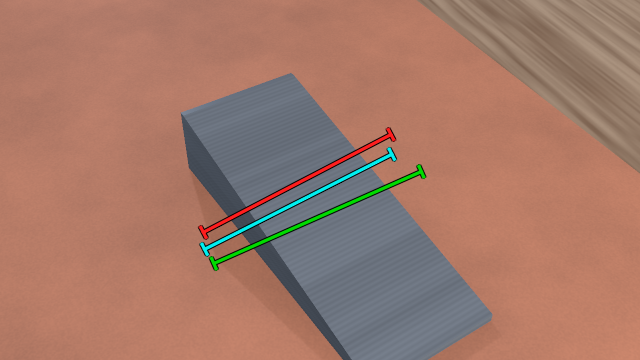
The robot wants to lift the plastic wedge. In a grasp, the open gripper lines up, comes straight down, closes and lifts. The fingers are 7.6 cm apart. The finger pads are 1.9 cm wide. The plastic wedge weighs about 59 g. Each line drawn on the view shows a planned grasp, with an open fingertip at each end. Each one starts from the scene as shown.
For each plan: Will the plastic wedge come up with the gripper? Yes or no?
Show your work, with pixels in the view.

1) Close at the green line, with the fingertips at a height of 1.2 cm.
Open fingertips: (213, 263) and (421, 171)
Way in: clear.
The fingers overlap it by 0.4 cm from their tips.
Width at the pads: 4.2 cm
Once gripped, the pads press on it head-on.
Weight: about 59 g
Center of mass: (300, 192), 1.5 cm horizontally from the middle of where it's gripped
The pads can hold that.
Answer: Yes

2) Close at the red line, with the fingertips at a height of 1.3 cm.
Open fingertips: (203, 232) and (390, 134)
Way in: clear.
The fingers overlap it by 0.6 cm from their tips.
Width at the pads: 4.4 cm
Once gripped, the pads press on it head-on.
Weight: about 59 g
Center of mass: (300, 192), 0.0 cm horizontally from the middle of where it's gripped
The pads can hold that.
Answer: Yes
